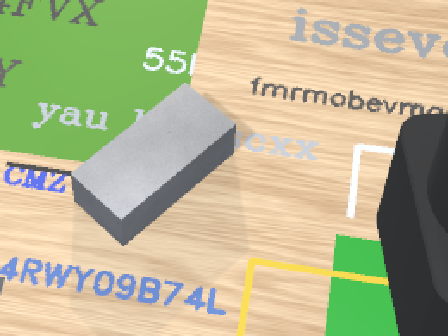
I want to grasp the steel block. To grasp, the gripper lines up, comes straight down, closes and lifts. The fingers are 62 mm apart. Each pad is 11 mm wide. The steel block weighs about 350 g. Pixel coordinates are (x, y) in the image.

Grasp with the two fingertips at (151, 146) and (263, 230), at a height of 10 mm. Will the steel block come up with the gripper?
No
